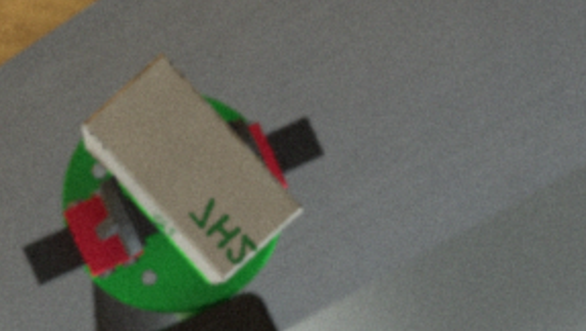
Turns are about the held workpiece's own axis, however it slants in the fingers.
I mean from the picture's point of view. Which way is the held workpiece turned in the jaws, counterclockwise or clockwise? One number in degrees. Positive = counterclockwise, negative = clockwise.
17

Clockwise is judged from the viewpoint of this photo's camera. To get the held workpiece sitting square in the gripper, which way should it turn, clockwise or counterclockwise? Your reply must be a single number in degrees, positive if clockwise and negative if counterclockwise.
17

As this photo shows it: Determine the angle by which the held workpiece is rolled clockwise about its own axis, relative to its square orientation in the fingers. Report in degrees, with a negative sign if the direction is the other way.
-17

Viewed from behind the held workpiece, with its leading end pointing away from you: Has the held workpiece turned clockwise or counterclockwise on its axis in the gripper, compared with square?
Clockwise
